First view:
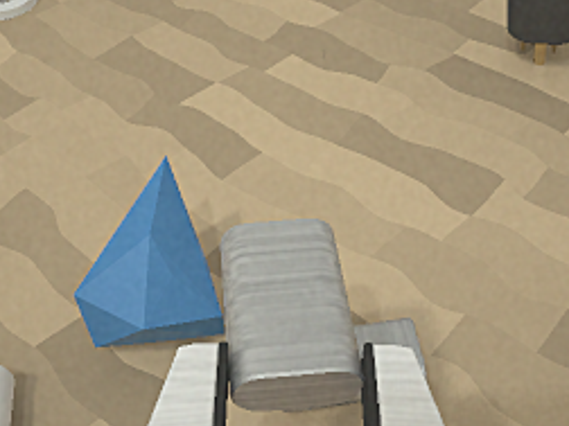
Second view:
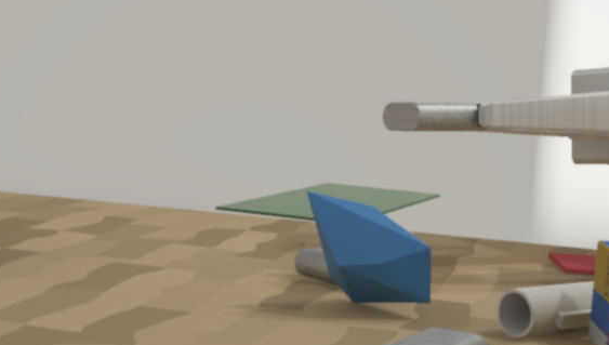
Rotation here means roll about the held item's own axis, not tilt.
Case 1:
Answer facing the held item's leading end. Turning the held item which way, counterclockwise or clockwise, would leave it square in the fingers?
counterclockwise

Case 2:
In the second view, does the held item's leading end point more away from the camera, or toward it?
toward
